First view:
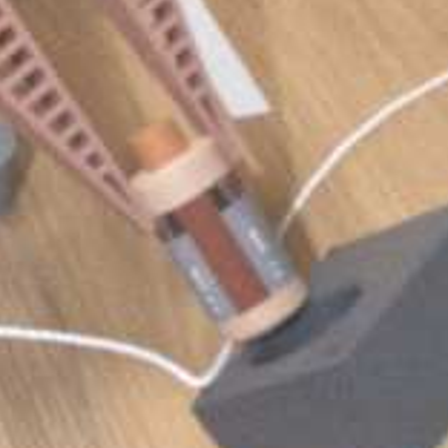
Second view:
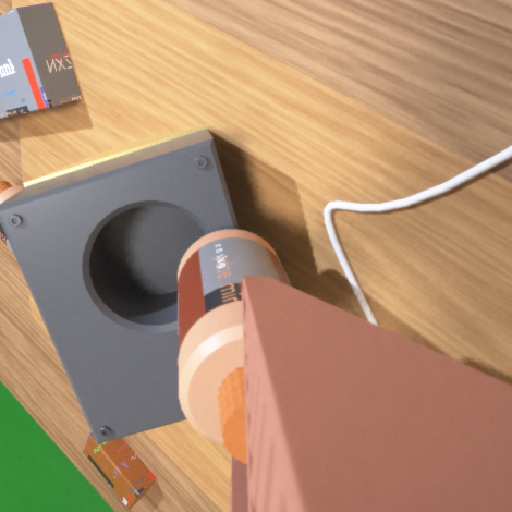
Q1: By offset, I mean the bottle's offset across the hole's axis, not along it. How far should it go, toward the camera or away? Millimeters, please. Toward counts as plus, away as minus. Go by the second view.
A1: +3.6 mm
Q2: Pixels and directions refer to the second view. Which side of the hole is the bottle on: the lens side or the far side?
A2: the far side
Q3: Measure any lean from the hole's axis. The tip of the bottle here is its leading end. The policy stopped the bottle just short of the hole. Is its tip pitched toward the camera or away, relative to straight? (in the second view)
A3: Its tip is pitched toward the camera.
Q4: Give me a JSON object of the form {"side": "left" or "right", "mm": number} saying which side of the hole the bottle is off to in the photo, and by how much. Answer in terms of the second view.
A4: {"side": "right", "mm": 24.5}
